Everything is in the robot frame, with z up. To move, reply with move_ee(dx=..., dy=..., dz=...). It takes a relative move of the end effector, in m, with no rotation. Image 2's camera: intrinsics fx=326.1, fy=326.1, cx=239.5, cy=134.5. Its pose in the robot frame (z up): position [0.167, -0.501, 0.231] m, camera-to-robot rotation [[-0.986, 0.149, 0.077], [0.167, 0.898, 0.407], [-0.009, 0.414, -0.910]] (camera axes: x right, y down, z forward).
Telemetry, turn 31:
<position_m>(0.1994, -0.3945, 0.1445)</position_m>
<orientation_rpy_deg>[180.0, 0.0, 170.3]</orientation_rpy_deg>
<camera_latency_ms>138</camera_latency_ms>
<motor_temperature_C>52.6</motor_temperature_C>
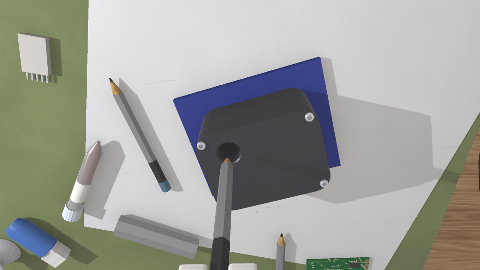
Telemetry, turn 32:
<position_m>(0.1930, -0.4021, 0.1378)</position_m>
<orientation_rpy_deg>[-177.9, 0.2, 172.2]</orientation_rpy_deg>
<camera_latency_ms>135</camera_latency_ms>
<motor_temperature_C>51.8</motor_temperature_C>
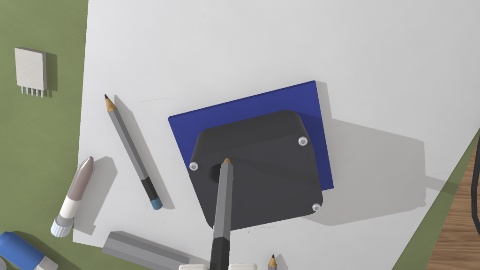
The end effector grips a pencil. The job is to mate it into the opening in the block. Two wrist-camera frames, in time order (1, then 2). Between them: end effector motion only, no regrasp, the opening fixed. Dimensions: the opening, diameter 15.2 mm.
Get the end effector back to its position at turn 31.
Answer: move_ee(dx=0.0064, dy=0.0076, dz=0.0067)
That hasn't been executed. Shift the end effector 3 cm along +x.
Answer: move_ee(dx=0.0300, dy=0.0000, dz=0.0000)
